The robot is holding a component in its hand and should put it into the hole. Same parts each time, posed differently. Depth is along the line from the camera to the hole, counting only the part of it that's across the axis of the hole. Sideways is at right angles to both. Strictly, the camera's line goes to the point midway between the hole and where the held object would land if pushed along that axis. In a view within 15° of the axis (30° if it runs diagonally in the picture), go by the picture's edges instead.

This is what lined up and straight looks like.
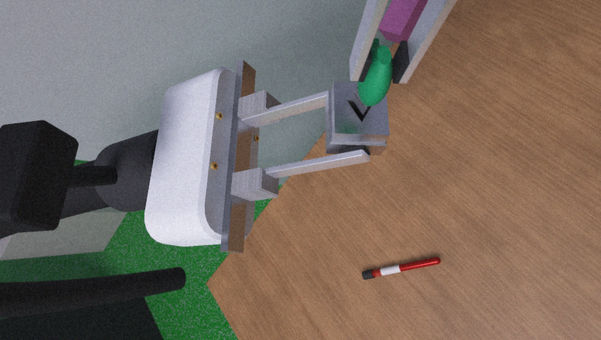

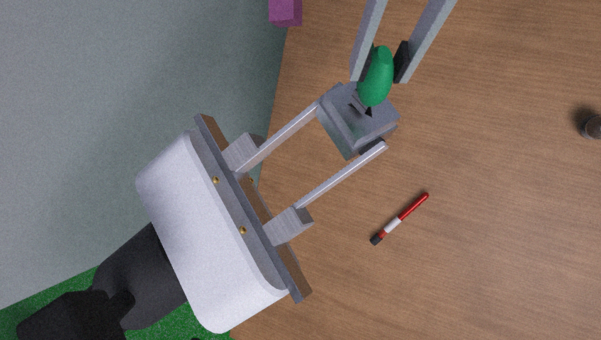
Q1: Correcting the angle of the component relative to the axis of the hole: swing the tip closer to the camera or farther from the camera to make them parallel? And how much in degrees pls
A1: 0°
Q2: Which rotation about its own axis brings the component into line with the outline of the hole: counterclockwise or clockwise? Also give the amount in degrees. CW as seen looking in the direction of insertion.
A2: Counterclockwise, 23°

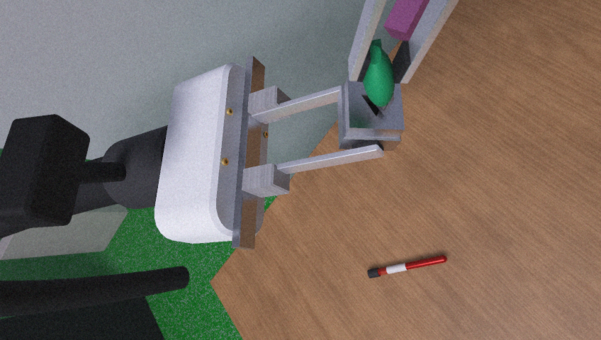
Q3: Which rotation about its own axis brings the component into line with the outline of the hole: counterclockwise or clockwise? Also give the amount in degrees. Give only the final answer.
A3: 0°

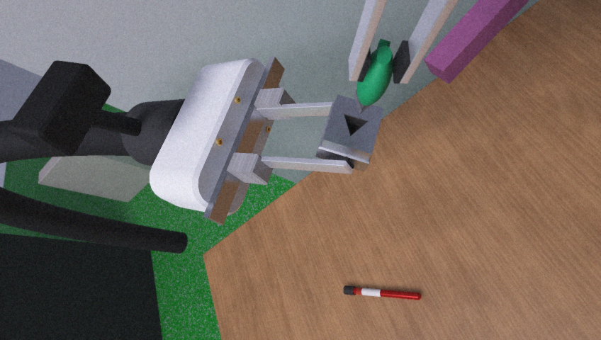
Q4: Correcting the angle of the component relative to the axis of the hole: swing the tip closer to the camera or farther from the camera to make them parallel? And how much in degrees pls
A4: 0°
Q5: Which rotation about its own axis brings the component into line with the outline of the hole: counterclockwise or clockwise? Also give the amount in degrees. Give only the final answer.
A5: 0°

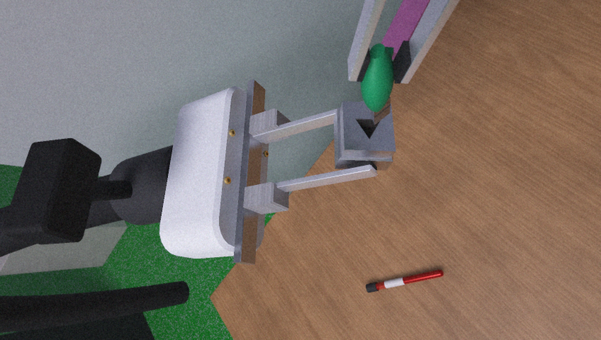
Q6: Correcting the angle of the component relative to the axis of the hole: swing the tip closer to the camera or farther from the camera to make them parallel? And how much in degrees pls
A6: Farther, 5°
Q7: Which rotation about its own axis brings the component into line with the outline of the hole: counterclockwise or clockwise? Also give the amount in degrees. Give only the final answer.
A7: Counterclockwise, 20°

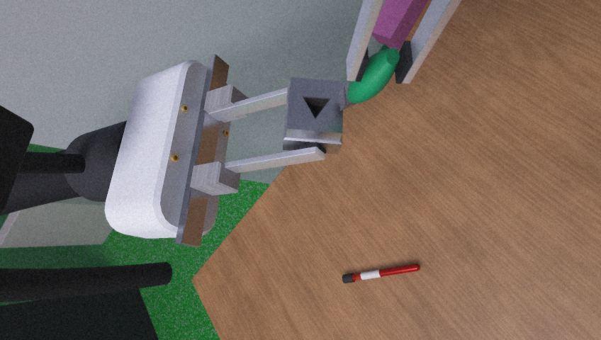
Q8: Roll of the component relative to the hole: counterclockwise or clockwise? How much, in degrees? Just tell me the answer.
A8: Clockwise, 24°

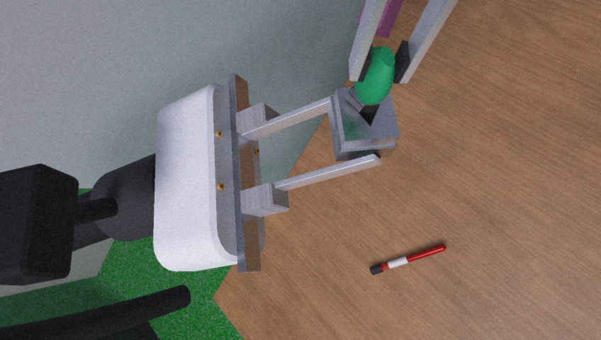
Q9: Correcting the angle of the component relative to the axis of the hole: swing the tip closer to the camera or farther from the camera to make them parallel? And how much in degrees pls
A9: 0°
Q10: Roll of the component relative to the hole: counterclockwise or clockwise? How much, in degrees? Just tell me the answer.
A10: Counterclockwise, 6°

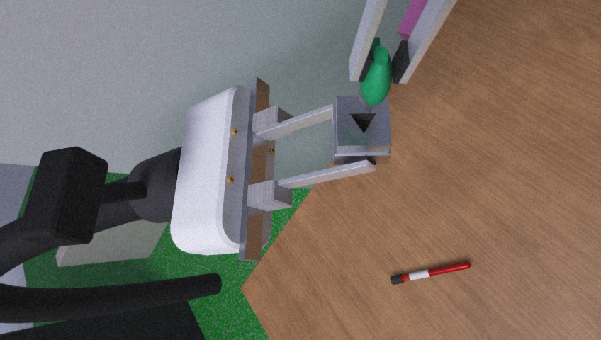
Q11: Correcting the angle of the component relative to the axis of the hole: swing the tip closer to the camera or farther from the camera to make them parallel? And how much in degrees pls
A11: Closer, 2°
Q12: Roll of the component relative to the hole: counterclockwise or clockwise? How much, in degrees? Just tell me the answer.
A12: 0°
